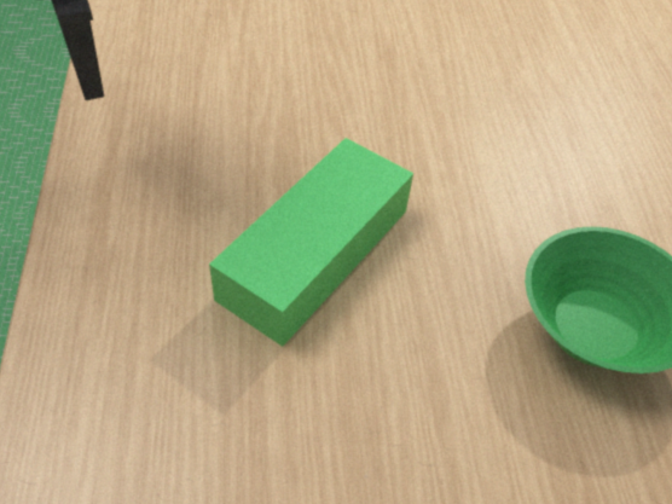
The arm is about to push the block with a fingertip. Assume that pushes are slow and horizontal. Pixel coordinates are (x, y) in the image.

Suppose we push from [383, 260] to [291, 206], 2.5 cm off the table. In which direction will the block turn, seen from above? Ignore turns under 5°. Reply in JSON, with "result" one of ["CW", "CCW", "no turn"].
{"result": "CCW"}
